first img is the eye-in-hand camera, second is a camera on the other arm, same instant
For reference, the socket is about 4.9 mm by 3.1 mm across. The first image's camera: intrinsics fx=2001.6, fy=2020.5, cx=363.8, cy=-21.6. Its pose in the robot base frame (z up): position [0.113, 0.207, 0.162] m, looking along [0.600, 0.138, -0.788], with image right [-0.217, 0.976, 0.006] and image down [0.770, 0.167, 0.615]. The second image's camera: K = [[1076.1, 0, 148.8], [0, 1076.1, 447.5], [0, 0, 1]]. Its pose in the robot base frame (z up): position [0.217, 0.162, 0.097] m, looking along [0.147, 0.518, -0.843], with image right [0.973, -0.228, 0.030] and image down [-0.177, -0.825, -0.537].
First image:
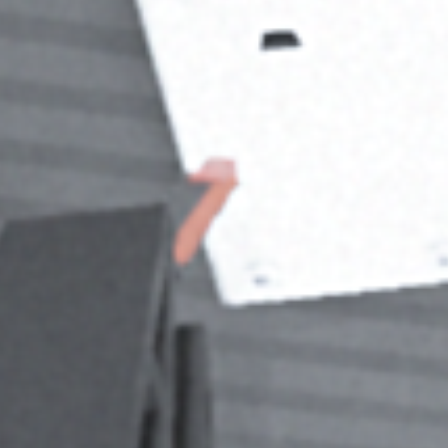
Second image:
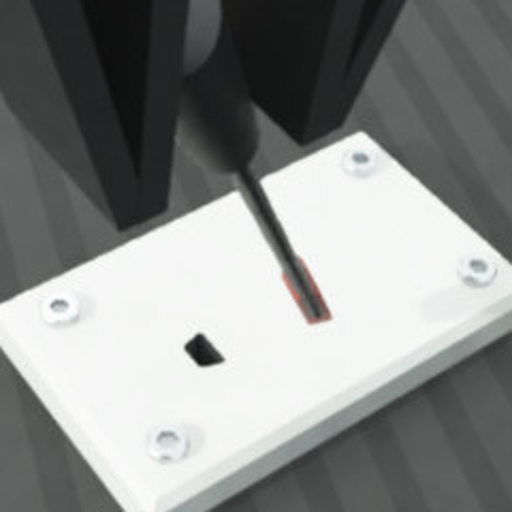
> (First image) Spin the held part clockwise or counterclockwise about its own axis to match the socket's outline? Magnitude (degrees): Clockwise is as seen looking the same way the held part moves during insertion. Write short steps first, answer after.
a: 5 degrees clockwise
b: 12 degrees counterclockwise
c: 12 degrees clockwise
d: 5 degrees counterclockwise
Across its leading end, its midline runs from (200, 163) to (242, 169)
Matched to the socket, that would run from (200, 168) to (242, 165)
So it's rolled about 12° clockwise
Answer: b
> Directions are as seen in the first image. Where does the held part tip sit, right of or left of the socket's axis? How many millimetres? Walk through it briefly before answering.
Leading end at (221, 166), socket at (279, 39)
Gap along the axis ≈ 9.3 mm
Pushed straight in, it lands at (225, 104)
Its miss has a component of 50.0 px left
Scale that way ≈ 9.8 px/mm
Offset = 50.0 / 9.8 = 5.1 mm
Answer: left, 5.1 mm
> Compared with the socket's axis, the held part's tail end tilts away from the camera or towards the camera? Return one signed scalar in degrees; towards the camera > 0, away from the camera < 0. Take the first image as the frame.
+26
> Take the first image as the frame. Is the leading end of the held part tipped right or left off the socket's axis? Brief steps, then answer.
Leading end at (221, 166)
10 mm back along its center line: (199, 196)
If it were straight, that would be at (216, 239)
The difference has a component of 18.4 px left
At about 10.51 px/mm, that's 18.4 / 10.51 = 1.8 mm
Its tail end leans asin(1.8 / 10) = 10° that way, so its leading end points right
Answer: right
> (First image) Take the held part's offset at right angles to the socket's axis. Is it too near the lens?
No
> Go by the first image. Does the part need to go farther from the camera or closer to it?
Closer to the camera, by 9.0 mm.
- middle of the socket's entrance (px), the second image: (202, 351)
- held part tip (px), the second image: (313, 308)
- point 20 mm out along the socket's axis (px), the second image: (218, 216)
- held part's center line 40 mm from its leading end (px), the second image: (204, 101)
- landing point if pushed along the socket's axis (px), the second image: (299, 365)
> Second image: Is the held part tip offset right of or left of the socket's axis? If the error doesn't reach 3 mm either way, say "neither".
right
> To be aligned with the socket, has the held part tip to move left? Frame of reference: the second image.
yes
